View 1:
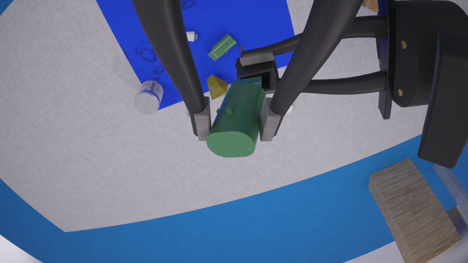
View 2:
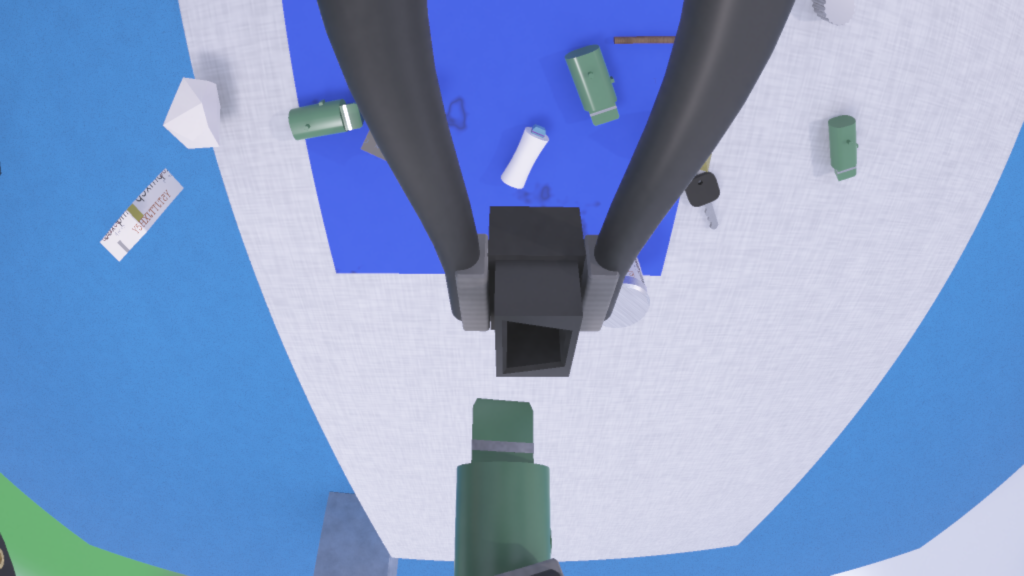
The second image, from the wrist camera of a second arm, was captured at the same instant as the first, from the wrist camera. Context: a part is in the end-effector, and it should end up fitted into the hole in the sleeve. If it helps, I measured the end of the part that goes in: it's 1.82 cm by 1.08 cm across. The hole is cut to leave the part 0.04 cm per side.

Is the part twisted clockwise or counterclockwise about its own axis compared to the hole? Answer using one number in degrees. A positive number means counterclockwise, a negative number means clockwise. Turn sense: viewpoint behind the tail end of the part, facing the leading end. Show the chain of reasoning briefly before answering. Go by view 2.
Across its leading end, its midline runs from (479, 409) to (528, 409)
Matched to the hole, that would run from (479, 409) to (528, 409)
So it's rolled about 0°
=> 0
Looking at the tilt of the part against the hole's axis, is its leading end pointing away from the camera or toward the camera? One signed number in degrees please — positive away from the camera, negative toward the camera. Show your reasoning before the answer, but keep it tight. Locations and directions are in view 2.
If it were straight, the part would be seen about 67° from end-on
It's seen about 75° from end-on
Its tail end leans 75 - 67 = 8° away from the camera, so its leading end points toward the camera
=> -8
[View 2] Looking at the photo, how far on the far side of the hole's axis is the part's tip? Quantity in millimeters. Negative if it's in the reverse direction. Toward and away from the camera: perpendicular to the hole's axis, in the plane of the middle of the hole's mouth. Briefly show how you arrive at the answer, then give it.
View 2: leading end at (503, 409), hole at (535, 349)
View 1: leading end at (249, 84), hole at (257, 82)
Let g be the gap along the axis, d the offset away from view 2's camera, and s the offset to the right in view 2
s ≈ -6.4 mm
In view 2 it looks 11.5 mm out along the axis: 0.87 g + 0.5 d + 0.02 s = 11.5
In view 1 it looks -4.7 mm across the axis (right is positive): -0.95 d + 0.31 s = -4.7
Solving: g = 11.7 mm, d = 2.9 mm
=> 2.9
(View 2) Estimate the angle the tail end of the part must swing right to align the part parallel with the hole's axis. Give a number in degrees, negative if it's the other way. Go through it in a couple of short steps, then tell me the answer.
Leading end at (503, 409)
30 mm back along its center line: (502, 565)
If it were straight, that would be at (503, 564)
The difference has a component of 1.5 px left
At about 5.68 px/mm, that's 1.5 / 5.68 = 0.3 mm
Its tail end leans asin(0.3 / 30) = 1° that way, so its leading end points right
=> 1
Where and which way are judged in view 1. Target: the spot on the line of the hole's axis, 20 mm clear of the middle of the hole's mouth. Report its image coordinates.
(257, 99)
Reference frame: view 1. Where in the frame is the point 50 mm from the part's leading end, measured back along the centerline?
(230, 144)
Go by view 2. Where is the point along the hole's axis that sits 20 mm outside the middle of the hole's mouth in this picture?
(538, 444)
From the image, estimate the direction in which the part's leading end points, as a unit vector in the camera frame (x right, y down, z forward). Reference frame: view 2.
[0.00, -0.88, 0.48]
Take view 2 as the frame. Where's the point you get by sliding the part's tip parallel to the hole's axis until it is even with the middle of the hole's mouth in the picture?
(504, 357)
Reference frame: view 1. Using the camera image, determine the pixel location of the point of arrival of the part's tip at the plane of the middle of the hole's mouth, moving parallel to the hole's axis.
(250, 75)
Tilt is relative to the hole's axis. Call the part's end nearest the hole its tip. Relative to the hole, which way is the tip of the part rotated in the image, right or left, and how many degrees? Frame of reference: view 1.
Right, 8 degrees
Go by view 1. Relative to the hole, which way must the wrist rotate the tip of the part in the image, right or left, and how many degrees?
Left, 8 degrees
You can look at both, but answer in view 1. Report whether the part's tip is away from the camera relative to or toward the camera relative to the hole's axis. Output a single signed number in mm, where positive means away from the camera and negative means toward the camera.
-5.0
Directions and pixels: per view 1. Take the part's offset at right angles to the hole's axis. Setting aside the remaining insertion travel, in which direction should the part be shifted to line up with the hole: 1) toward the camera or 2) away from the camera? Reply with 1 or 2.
2
